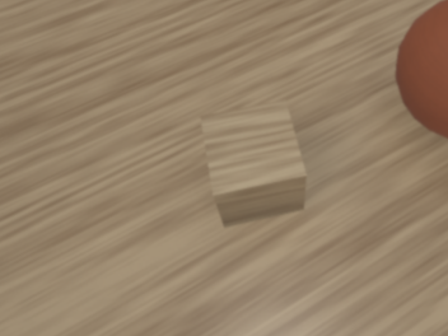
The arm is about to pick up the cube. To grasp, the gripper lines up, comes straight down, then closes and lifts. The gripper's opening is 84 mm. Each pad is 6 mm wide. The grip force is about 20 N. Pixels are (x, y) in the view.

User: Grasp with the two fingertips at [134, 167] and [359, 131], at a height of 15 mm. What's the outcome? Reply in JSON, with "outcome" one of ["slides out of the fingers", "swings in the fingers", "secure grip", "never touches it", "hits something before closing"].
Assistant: {"outcome": "secure grip"}
